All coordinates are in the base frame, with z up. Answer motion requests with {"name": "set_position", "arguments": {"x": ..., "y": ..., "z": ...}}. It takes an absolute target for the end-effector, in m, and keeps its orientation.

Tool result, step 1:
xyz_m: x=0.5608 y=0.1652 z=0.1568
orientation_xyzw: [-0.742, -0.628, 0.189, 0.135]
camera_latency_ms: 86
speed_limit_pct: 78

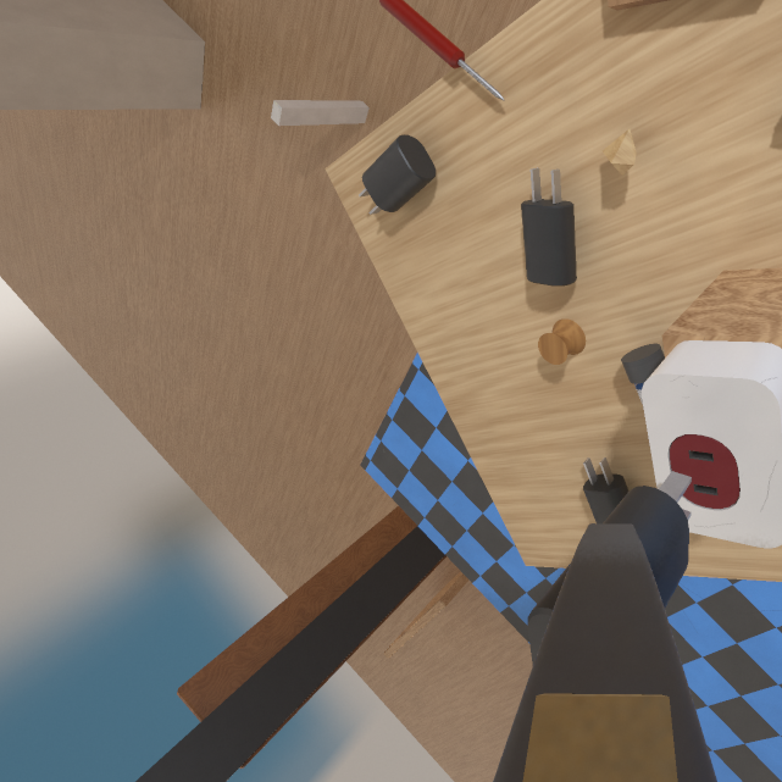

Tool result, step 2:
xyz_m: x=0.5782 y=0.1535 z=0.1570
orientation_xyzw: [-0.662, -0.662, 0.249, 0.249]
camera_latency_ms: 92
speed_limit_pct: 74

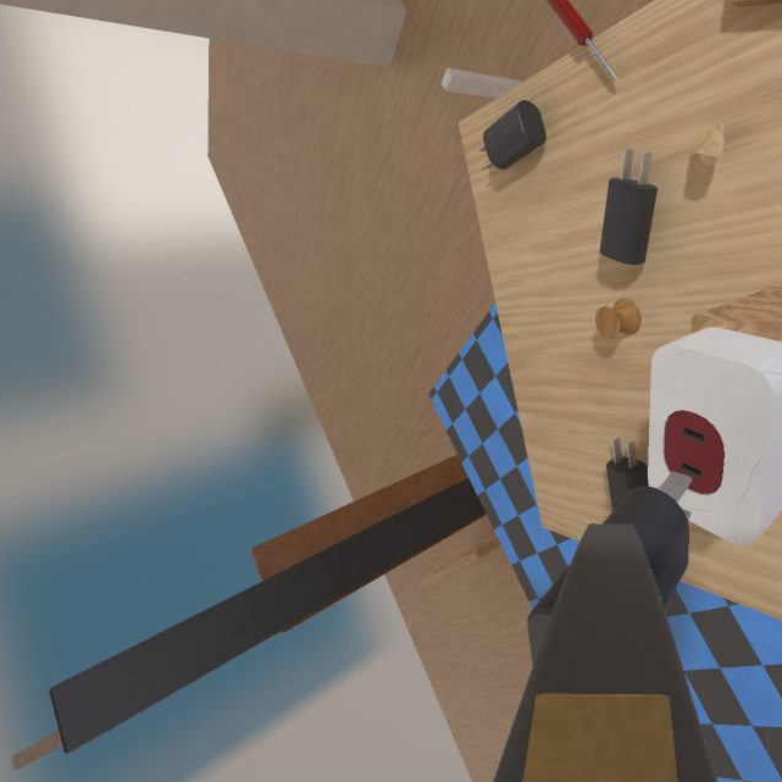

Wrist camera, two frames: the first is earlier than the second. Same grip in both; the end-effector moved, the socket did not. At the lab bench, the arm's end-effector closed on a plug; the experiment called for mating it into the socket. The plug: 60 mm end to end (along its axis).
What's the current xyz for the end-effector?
x=0.5782 y=0.1535 z=0.1570
